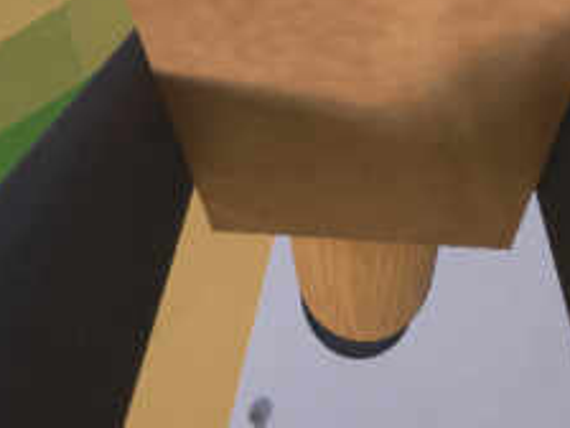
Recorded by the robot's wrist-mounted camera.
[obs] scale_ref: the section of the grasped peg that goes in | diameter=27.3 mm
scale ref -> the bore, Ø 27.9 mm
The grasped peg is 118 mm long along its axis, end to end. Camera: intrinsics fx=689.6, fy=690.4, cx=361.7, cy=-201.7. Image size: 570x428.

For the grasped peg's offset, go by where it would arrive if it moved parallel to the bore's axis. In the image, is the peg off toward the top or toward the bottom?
Bottom
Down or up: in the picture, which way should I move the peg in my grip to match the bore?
up
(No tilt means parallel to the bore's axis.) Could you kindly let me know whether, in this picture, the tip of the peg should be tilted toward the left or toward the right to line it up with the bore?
The tip should be tilted toward the left.
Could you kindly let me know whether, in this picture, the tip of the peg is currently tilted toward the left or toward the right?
The tip is tilted toward the right.
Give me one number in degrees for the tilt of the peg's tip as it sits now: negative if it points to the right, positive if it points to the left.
-2°
